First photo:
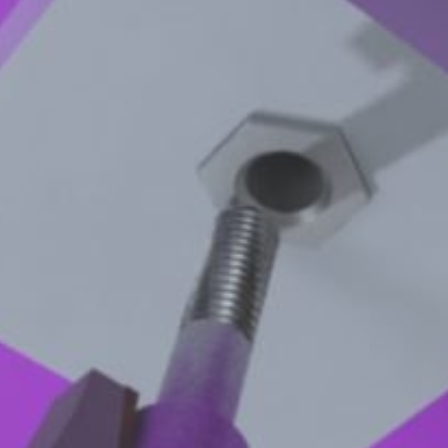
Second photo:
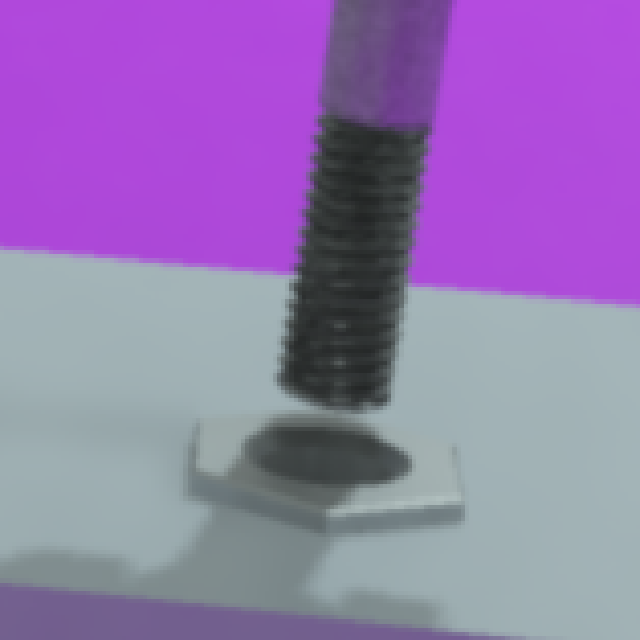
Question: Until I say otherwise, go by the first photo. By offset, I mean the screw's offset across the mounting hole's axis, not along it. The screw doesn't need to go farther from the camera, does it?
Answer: No, it doesn't.
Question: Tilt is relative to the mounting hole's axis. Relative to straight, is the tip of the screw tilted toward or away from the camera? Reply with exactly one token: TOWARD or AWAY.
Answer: AWAY
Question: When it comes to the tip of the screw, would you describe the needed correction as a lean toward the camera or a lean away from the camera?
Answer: Toward
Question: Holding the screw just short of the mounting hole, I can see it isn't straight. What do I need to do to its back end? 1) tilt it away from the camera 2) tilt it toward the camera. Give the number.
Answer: 1
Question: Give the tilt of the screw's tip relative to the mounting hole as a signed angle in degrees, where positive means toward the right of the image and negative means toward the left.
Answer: +4°
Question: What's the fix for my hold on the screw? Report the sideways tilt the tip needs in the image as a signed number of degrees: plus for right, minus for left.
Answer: -4°
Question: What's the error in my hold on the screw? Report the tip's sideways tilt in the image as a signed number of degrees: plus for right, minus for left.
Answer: 4°
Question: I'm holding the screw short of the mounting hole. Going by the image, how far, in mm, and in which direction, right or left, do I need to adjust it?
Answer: 4.3 mm, right
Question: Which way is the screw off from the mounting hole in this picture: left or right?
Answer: left
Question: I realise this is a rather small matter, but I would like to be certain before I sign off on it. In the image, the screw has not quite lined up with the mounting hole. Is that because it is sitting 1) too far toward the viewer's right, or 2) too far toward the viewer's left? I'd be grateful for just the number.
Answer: 2
